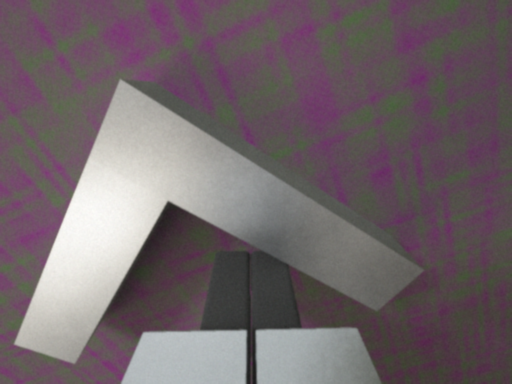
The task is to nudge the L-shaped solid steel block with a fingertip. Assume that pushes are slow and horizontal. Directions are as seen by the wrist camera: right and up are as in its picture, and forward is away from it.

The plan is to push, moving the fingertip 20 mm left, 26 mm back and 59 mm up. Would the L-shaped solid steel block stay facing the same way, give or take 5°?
No.

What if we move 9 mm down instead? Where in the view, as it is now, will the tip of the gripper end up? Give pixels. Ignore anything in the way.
(250, 292)

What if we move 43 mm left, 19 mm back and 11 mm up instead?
(107, 254)

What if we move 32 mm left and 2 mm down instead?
(166, 273)

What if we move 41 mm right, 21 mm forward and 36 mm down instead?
(338, 330)
